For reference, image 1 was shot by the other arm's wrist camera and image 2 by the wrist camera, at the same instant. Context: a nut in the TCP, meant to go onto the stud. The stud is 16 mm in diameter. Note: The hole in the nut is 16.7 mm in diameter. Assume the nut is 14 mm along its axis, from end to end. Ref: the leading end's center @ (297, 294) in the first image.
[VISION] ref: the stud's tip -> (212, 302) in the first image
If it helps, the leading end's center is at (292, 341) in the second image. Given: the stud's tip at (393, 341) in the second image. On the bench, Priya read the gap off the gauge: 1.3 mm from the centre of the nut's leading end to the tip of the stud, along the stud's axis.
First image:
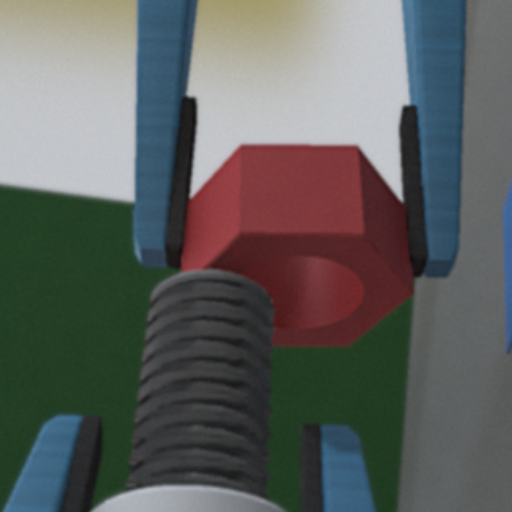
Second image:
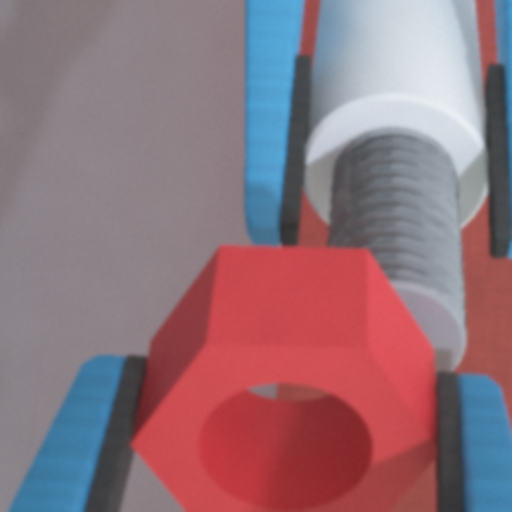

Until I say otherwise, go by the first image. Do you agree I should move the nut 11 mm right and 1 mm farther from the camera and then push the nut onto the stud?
No. That move goes the wrong way. Shift the nut 11 mm left and 1 mm farther from the camera. Then push it straight on.
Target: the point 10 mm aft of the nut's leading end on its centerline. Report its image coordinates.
(296, 227)
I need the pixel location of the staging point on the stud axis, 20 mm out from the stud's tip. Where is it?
(222, 173)
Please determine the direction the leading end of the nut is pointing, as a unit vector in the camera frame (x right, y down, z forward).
[0.01, 0.68, -0.73]
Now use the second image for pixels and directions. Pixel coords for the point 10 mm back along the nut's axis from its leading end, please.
(287, 418)
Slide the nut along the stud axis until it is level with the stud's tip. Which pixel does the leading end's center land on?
(293, 332)
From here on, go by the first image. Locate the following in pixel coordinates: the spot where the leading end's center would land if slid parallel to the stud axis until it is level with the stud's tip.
(297, 303)
